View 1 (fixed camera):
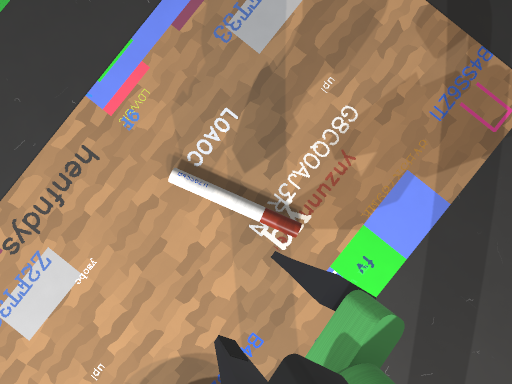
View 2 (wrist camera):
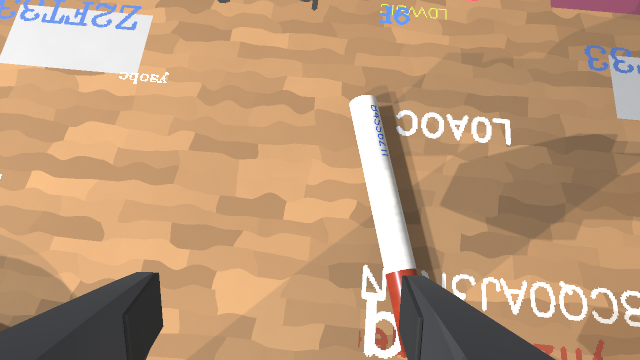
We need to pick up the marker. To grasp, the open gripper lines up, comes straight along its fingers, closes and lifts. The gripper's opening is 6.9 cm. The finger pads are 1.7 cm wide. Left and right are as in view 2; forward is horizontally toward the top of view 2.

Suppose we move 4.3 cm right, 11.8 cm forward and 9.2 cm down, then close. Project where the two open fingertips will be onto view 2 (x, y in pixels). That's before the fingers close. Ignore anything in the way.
(313, 103) and (434, 105)

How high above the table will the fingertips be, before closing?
1.5 cm

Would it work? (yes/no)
yes
